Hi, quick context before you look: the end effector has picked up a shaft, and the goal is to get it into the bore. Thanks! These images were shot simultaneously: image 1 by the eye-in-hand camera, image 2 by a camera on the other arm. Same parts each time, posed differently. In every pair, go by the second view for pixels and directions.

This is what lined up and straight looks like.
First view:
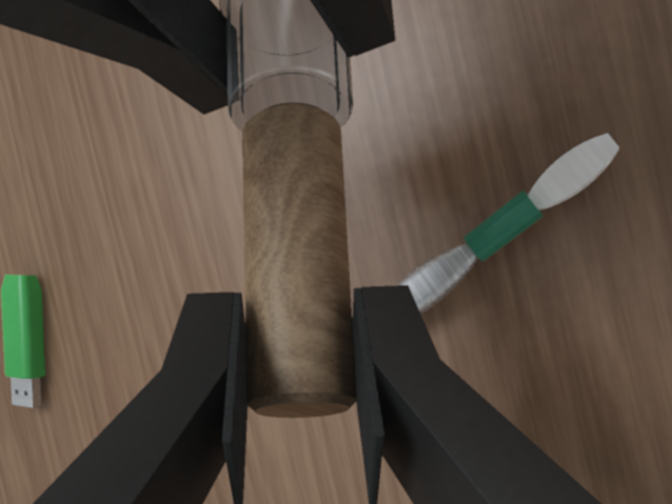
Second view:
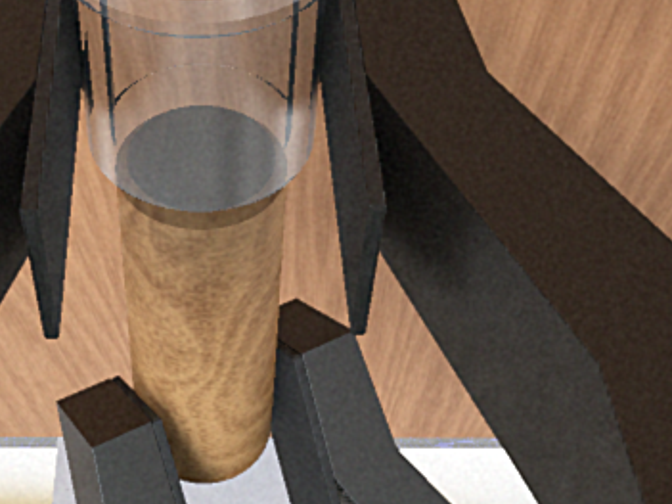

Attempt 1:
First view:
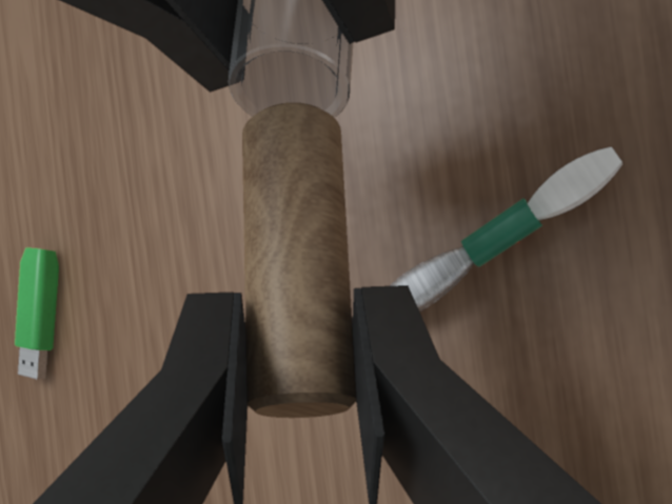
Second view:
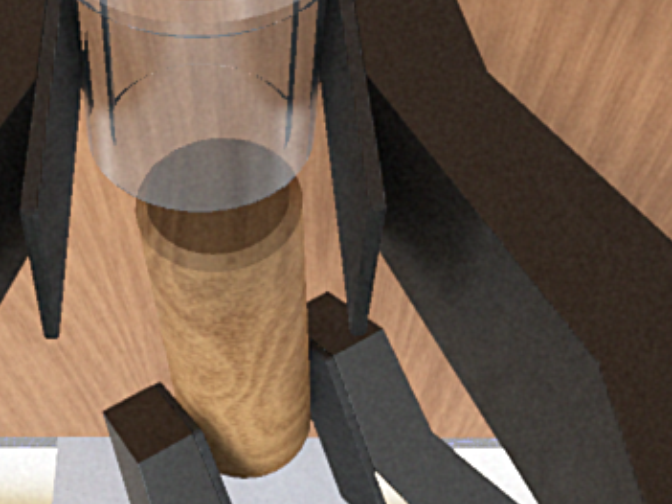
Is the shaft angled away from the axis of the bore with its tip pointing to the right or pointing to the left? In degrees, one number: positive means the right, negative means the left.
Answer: -5
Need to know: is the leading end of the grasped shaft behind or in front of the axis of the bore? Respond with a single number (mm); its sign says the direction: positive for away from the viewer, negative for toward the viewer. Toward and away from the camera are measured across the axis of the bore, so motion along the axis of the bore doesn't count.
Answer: -0.6
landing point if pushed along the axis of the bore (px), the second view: (217, 133)
